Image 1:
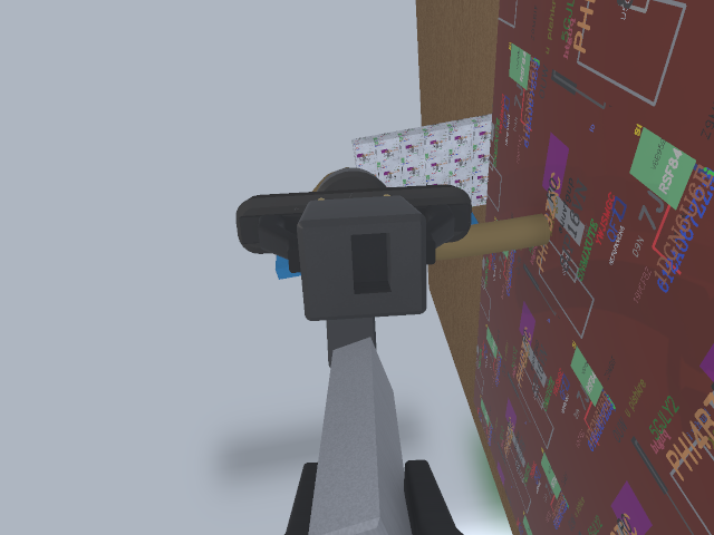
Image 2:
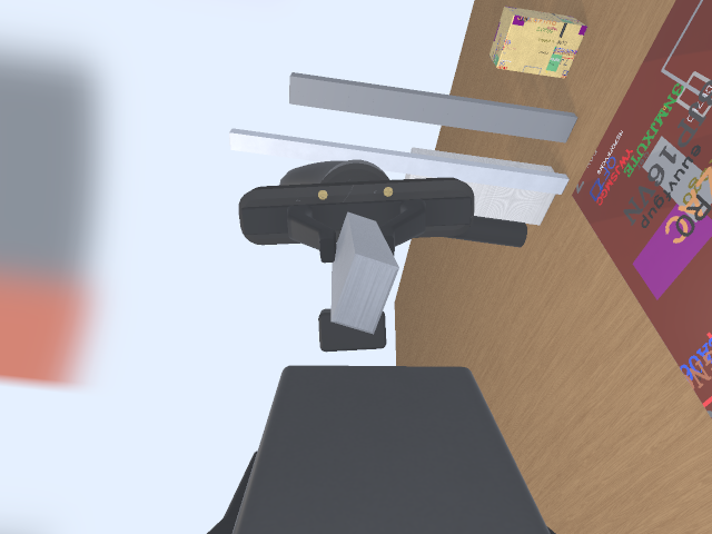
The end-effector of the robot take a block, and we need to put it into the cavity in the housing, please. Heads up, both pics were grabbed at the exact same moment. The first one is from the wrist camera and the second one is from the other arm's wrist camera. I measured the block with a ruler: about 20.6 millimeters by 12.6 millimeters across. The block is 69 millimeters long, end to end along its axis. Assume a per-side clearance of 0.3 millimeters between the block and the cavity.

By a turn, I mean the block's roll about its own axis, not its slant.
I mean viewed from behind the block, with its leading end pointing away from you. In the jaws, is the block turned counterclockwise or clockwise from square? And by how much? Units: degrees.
Counterclockwise, 22°
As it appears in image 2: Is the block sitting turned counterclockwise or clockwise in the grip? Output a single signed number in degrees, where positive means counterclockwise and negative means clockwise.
-22
